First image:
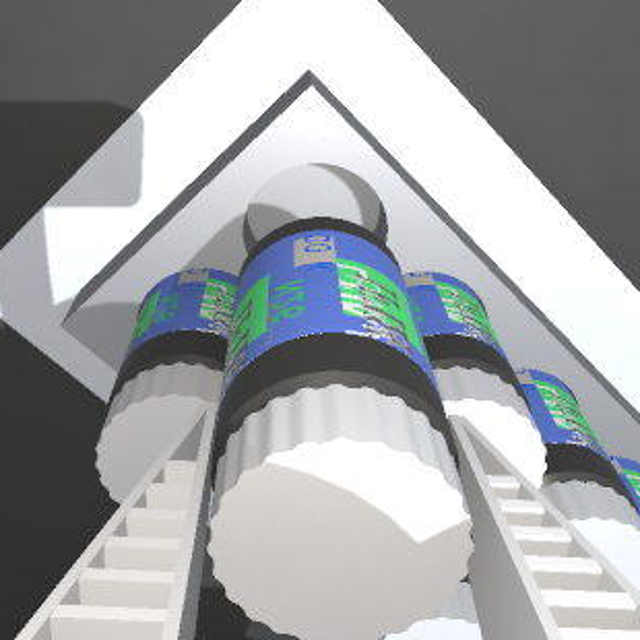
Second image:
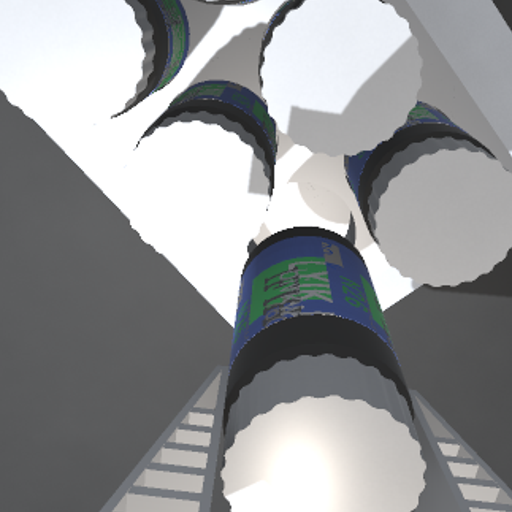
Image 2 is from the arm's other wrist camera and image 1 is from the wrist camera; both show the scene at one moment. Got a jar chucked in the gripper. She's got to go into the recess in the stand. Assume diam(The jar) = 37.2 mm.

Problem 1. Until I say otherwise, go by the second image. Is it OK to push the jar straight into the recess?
Yes. It's lined up and straight, so slide it straight in.
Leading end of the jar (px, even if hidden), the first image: (319, 290)
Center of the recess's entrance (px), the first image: (315, 232)
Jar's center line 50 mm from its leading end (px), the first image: (330, 428)
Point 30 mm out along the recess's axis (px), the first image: (319, 282)
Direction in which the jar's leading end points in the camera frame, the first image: [0.02, -0.37, 0.93]
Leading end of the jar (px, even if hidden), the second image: (304, 283)
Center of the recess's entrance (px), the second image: (300, 235)
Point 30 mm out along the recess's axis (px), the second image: (303, 273)
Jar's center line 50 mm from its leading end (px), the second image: (314, 388)
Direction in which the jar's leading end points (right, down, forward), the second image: [0.01, -0.38, 0.93]
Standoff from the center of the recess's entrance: 35.5 mm
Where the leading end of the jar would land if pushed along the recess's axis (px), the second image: (300, 237)
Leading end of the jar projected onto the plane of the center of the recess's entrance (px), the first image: (314, 230)
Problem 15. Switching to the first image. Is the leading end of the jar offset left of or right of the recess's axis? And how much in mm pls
Left, 0.2 mm
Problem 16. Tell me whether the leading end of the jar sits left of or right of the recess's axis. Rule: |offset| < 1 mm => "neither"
neither
